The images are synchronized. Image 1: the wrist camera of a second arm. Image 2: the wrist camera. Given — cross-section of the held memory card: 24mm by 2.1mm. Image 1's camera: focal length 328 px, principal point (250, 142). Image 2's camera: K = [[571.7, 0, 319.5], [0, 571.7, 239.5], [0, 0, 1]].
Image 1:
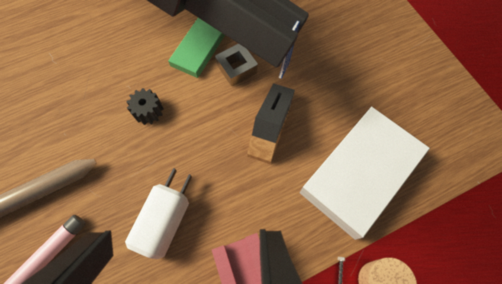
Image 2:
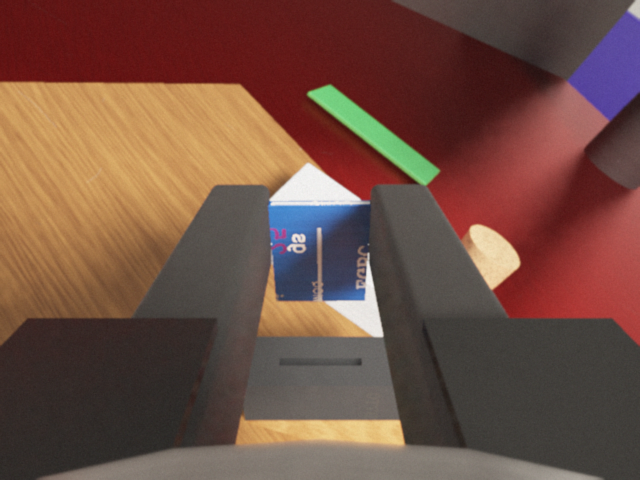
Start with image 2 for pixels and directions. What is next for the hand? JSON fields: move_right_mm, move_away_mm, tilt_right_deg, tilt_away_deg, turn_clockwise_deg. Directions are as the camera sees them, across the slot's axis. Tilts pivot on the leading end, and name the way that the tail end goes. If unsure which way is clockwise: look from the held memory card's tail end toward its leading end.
{"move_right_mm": 0.0, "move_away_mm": -0.1, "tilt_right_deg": 0, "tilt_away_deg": 0, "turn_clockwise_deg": 0}
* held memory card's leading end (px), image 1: (284, 70)
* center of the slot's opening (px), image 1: (276, 100)
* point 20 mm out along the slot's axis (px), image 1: (282, 78)
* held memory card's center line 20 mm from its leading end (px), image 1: (290, 44)
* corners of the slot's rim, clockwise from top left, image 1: (278, 92), (282, 93), (274, 110), (270, 109)
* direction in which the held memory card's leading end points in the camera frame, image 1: [-0.15, 0.73, 0.66]
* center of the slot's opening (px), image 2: (320, 361)
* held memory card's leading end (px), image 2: (320, 299)
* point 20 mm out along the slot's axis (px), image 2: (320, 315)
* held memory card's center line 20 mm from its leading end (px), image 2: (320, 242)
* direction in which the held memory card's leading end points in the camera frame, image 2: [0.01, 0.77, 0.64]
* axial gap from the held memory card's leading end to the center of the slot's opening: 26.5 mm
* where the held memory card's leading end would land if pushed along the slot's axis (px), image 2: (320, 361)
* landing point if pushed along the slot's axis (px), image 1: (276, 100)
